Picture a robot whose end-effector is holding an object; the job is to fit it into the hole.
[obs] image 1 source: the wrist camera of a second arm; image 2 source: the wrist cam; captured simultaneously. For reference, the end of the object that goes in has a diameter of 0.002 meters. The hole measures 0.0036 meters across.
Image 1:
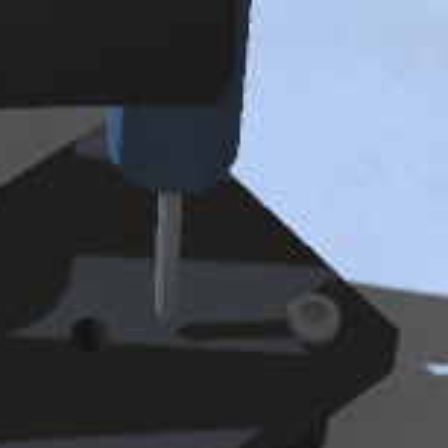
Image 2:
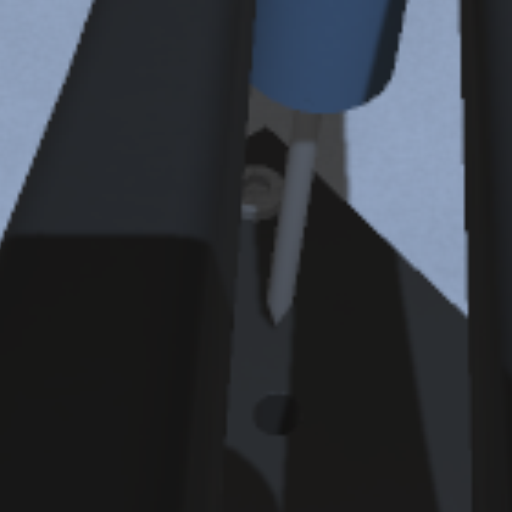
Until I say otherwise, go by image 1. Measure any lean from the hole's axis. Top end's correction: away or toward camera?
away
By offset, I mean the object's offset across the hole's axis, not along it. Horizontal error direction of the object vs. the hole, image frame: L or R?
R
